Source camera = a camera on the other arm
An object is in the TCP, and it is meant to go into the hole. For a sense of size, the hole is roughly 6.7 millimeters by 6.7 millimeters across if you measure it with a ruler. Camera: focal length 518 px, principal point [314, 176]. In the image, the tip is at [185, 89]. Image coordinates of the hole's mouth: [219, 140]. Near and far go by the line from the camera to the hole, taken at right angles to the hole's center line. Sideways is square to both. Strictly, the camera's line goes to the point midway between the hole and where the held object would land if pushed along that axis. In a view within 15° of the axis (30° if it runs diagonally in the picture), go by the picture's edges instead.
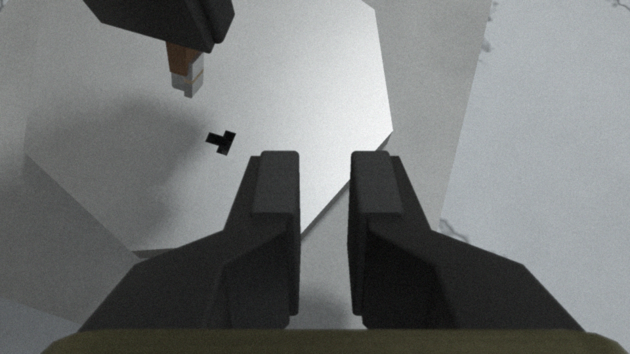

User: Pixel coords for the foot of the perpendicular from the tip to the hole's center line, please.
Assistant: [206, 96]
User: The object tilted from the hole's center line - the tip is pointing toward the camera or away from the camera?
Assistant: Toward
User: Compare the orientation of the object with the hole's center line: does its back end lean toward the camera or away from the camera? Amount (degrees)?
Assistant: Away, 21°
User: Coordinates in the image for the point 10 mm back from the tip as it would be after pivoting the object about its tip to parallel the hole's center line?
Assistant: [176, 65]
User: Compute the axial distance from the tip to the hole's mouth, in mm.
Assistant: 24.1 mm
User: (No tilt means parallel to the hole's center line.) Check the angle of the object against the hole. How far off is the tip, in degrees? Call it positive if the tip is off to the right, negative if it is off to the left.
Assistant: -15°
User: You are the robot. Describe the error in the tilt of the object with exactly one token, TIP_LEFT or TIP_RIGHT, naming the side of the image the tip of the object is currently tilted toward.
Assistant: TIP_LEFT
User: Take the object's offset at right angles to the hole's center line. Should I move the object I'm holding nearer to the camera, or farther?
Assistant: I should move it nearer.
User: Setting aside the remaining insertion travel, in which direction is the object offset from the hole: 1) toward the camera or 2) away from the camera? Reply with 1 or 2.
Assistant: 2
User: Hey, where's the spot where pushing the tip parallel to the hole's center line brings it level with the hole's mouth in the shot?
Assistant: [202, 134]
